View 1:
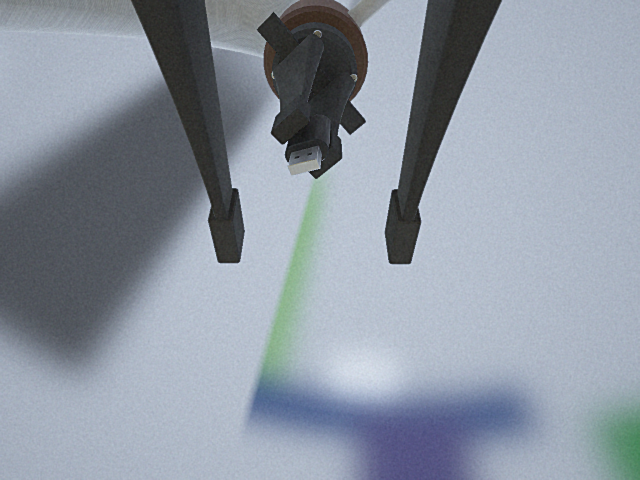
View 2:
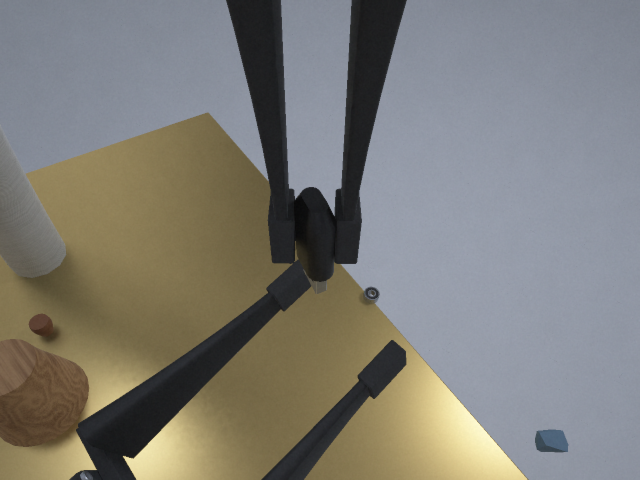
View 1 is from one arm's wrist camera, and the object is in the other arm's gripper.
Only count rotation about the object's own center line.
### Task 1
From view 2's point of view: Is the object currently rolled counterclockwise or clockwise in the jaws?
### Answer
counterclockwise
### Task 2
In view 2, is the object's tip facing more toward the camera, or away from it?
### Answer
away
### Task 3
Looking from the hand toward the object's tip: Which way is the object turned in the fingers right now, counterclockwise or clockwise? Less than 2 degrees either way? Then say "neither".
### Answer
counterclockwise
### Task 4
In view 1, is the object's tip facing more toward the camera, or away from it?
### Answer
toward
